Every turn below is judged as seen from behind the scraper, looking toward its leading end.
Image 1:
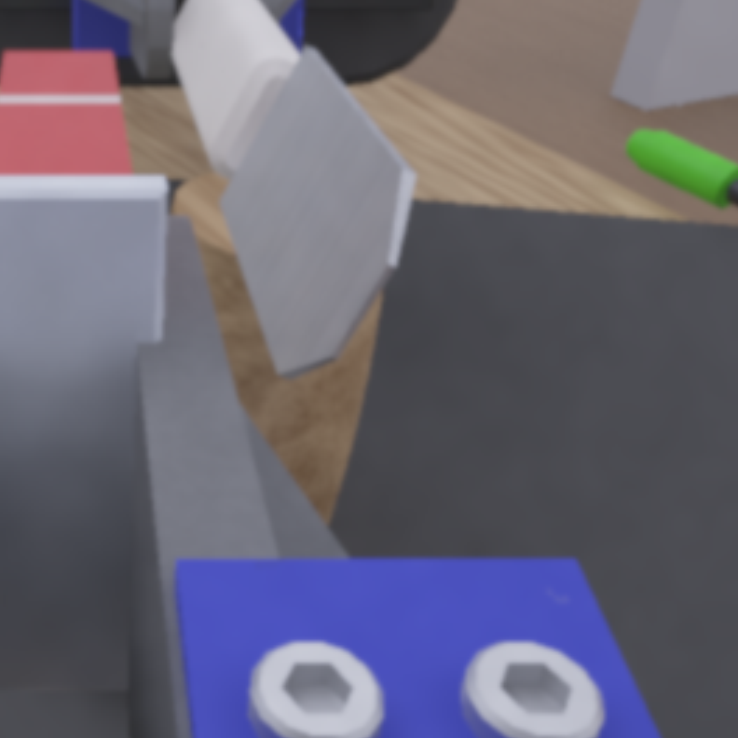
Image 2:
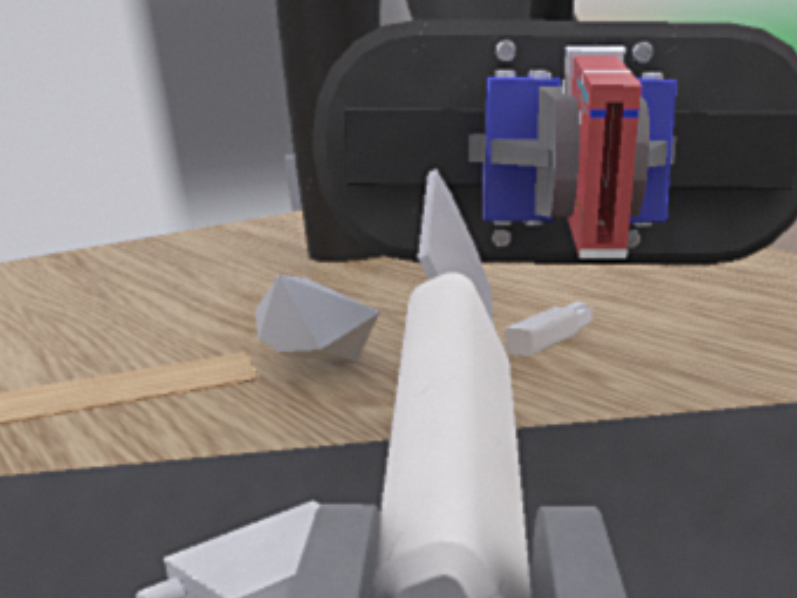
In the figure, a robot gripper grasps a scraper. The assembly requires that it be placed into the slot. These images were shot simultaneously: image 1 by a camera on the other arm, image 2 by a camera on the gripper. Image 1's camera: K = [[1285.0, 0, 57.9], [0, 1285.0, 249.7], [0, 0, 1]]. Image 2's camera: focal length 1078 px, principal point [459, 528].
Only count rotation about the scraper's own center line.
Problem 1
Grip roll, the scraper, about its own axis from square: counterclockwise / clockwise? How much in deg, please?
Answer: counterclockwise, 25°
